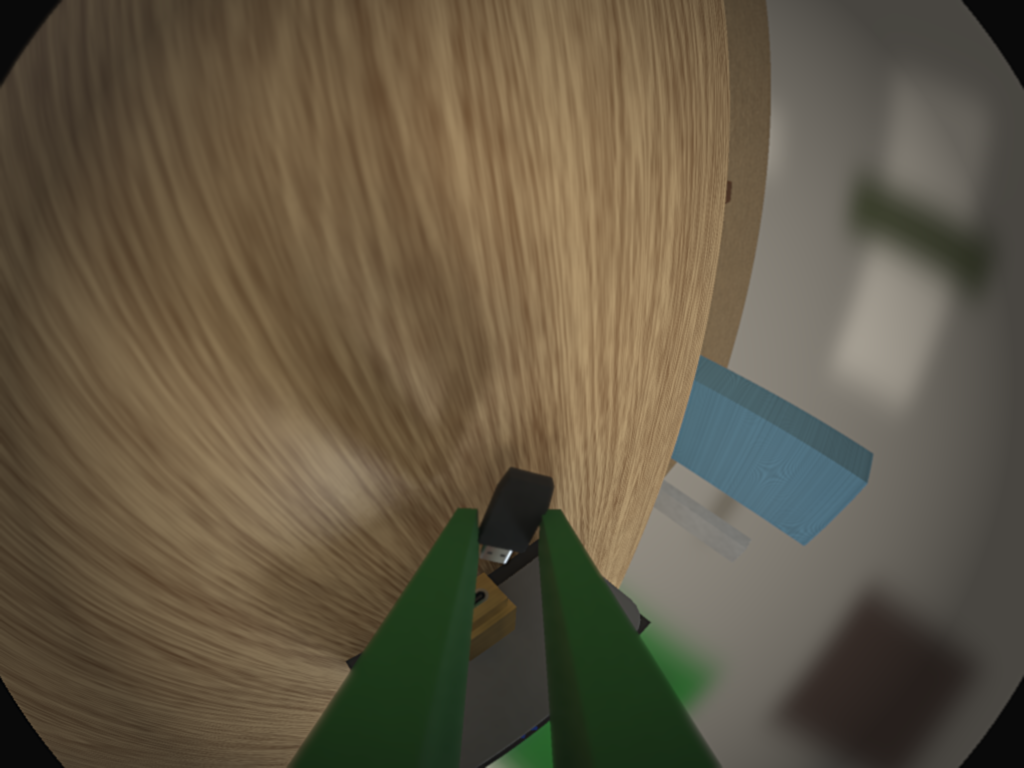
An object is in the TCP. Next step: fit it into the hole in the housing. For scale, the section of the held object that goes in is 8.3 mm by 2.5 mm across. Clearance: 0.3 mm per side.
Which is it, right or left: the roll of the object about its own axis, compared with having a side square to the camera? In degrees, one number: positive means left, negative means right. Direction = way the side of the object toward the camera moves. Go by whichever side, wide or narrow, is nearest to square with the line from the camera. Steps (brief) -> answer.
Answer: Across its leading end, its midline runs from [478, 555] to [506, 561]
Square to the camera, that would run from [479, 551] to [505, 564]
So it's rolled about 19° right
=> -19
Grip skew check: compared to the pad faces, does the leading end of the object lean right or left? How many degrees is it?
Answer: left, 19°
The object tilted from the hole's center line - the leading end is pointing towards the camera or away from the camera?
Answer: towards
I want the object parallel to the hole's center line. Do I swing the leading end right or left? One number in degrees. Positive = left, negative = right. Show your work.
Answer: Leading end at [492, 558]
30 mm back along its center line: [532, 477]
If it were straight, that would be at [488, 494]
The difference has a component of 47.8 px right
At about 4.48 px/mm, that's 47.8 / 4.48 = 10.7 mm
Its rear end leans asin(10.7 / 30) = 21° that way, so its leading end points left
=> -21
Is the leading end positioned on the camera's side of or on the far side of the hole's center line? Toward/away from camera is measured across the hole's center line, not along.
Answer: far side
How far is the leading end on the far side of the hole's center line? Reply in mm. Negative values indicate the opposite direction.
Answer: 6.2
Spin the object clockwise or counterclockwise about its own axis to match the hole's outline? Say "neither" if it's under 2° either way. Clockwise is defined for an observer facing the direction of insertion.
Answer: counterclockwise
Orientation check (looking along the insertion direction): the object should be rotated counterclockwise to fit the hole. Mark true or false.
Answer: True
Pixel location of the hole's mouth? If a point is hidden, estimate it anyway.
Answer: [473, 600]
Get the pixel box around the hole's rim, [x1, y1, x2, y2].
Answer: [460, 590, 485, 610]
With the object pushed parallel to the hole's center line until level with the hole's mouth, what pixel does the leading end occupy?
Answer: [493, 580]
